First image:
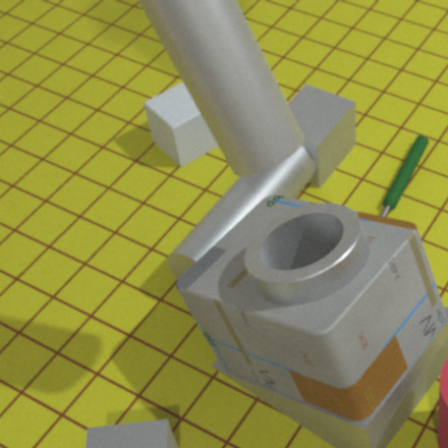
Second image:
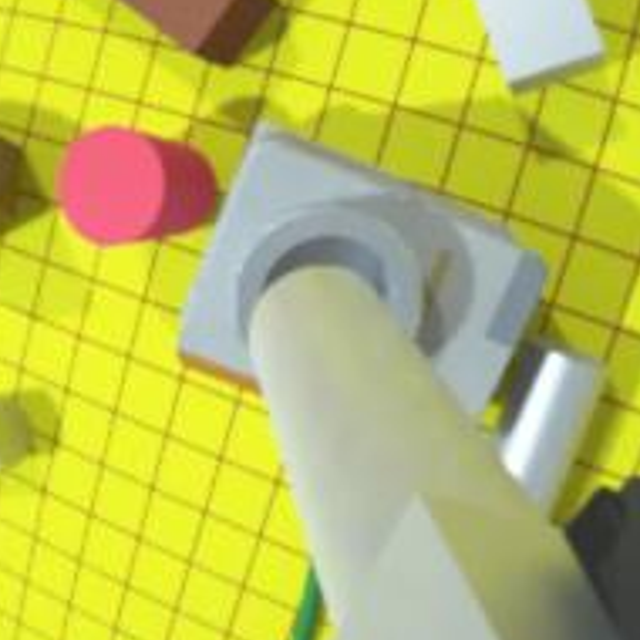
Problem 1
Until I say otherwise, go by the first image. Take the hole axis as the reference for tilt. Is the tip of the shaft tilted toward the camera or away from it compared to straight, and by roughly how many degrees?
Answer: Toward the camera, 9°
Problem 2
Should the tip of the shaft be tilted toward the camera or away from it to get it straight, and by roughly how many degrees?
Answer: Away from the camera, 9°
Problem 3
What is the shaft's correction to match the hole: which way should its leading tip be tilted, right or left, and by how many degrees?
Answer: Left, 4 degrees
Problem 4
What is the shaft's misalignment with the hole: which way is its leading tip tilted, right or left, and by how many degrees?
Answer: Right, 4 degrees
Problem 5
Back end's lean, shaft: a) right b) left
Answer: b
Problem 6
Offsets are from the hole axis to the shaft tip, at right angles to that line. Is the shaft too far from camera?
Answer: No
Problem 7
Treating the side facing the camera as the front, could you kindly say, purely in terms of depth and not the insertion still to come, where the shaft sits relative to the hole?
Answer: In front of it
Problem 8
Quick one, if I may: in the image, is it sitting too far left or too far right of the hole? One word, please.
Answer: right
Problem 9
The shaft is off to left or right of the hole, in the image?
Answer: Right
